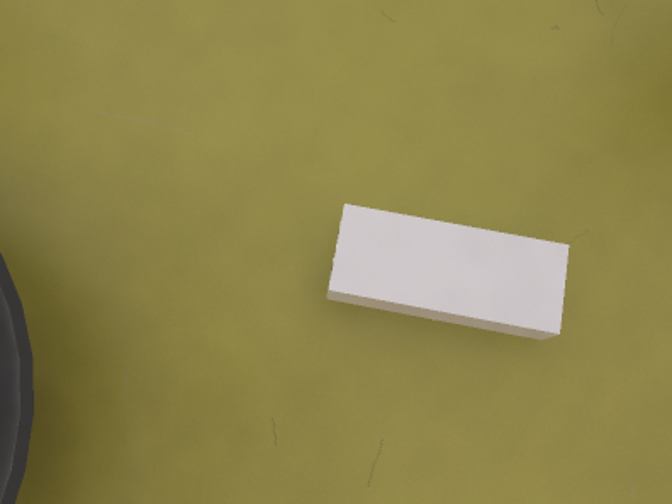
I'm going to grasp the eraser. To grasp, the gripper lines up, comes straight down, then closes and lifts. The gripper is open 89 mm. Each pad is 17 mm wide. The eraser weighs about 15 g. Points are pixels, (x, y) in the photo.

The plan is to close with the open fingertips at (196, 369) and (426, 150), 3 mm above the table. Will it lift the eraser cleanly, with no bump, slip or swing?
No.
